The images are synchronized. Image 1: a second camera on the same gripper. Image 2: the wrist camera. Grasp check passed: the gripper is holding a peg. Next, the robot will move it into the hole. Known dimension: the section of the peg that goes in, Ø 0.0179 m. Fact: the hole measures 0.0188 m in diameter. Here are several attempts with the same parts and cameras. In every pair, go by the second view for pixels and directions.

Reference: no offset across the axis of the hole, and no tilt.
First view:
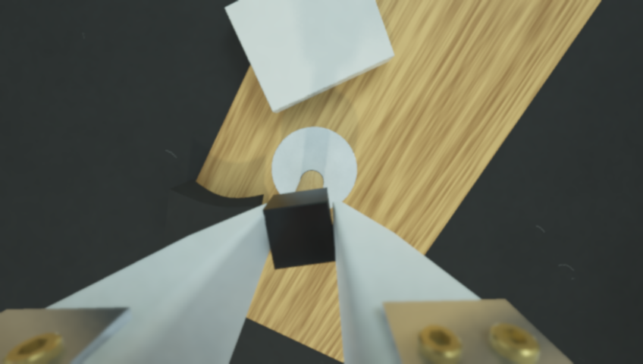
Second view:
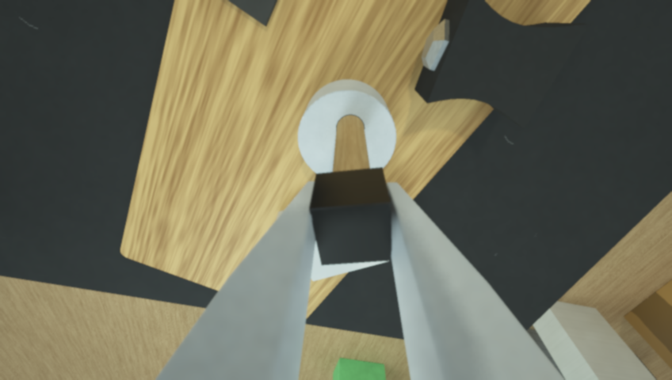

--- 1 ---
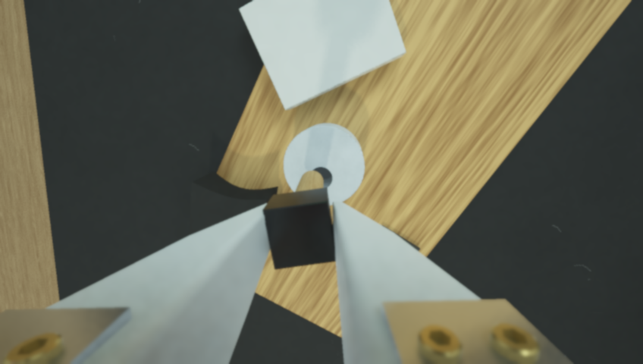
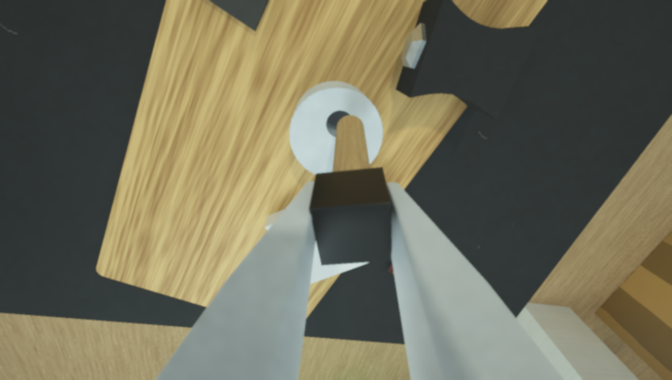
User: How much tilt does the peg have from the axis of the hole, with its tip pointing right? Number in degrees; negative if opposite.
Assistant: 7

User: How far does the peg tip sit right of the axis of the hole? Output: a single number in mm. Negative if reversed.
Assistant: 5.6

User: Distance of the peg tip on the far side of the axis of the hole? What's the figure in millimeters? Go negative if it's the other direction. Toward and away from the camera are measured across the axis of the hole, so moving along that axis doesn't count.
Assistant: 2.0

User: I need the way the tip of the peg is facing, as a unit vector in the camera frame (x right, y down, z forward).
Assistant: [0.02, -0.54, 0.84]
